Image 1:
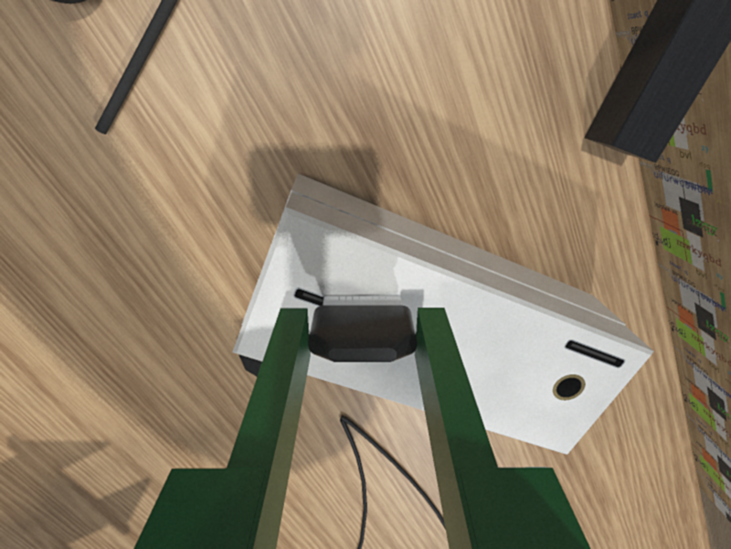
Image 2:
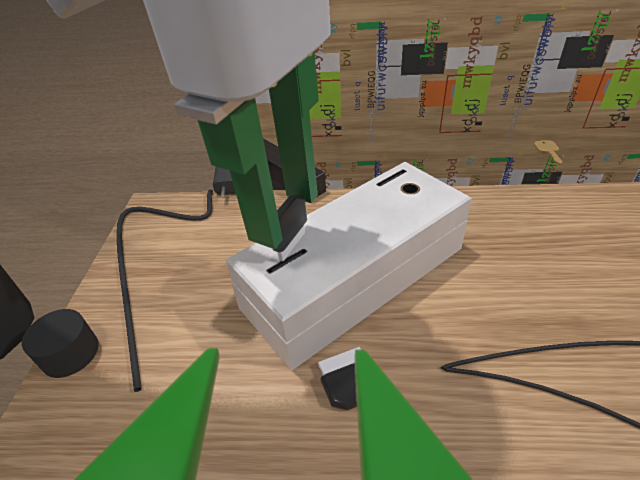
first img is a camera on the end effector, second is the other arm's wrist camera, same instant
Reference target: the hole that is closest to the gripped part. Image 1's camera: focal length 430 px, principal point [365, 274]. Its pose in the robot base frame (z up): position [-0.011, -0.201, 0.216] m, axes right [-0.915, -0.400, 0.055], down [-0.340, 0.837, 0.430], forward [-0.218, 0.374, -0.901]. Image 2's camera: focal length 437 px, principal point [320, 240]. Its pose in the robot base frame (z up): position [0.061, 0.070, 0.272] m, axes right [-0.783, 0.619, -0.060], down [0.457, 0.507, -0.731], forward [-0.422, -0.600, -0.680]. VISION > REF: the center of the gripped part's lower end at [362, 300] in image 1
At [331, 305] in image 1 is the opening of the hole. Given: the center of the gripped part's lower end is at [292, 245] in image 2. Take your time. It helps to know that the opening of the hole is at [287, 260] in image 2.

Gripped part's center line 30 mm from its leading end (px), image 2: [286, 214]
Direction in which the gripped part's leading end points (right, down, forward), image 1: [-0.01, -0.44, 0.90]
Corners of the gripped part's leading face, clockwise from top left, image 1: [323, 295], [401, 295], [400, 304], [324, 304]
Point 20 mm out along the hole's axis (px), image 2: [283, 239]

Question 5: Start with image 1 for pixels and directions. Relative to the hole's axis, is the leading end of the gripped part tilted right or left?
Right

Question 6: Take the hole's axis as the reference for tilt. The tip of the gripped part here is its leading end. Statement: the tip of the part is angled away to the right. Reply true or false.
true

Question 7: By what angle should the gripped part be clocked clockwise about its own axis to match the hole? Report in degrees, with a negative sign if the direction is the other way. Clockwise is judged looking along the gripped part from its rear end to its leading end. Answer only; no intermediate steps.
23

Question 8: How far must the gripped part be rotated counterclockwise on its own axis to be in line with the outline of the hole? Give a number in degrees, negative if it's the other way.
-23
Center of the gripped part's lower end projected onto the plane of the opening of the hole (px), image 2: [292, 247]

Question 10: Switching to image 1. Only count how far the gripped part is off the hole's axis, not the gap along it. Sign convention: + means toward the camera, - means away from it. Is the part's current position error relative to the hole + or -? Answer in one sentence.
The error is +.

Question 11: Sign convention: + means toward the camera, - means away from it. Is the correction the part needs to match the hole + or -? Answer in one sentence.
The correction is -.
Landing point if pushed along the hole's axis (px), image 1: [362, 297]
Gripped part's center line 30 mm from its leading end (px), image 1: [362, 342]
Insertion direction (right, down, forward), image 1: [-0.06, -0.43, 0.90]

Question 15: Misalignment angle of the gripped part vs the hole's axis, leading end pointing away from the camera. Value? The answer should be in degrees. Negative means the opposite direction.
-1
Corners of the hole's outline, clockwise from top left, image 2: [265, 270], [303, 248], [307, 251], [269, 274]
